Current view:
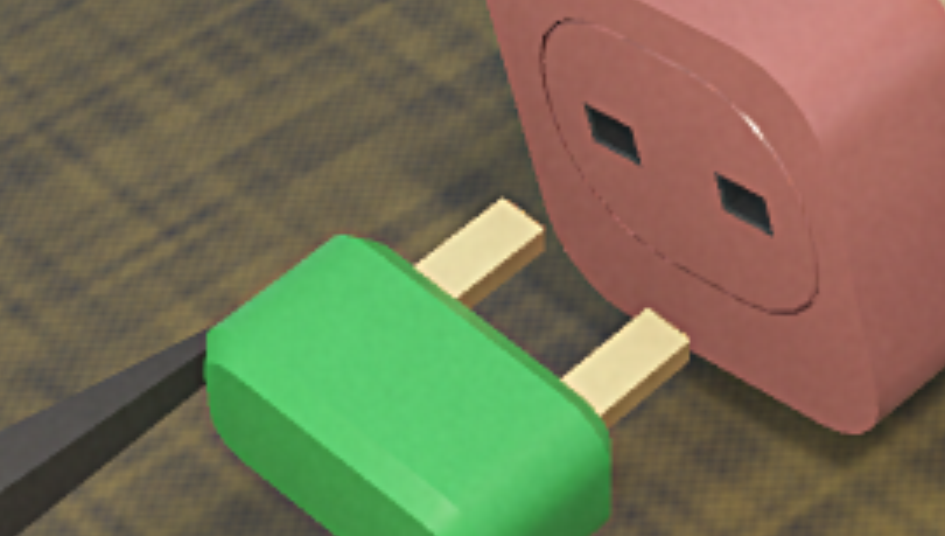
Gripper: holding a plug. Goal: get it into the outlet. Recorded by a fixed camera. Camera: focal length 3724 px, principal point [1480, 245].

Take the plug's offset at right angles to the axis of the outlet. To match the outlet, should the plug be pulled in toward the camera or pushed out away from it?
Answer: Pushed out

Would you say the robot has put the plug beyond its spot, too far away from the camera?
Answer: No

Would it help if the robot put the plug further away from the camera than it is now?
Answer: Yes

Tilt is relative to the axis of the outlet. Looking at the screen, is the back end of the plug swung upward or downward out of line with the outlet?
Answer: downward

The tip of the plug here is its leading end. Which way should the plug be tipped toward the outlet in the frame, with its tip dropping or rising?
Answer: dropping

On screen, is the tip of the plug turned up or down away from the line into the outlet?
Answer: up

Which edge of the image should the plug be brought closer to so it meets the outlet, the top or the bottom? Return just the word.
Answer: top

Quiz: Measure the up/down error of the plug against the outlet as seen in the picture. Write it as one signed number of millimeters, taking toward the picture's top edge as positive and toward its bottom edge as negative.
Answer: -4.4 mm

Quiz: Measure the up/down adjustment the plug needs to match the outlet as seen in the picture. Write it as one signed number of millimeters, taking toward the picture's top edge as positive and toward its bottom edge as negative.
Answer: +4.4 mm

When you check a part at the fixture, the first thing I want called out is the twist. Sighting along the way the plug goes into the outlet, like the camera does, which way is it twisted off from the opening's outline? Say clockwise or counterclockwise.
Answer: clockwise
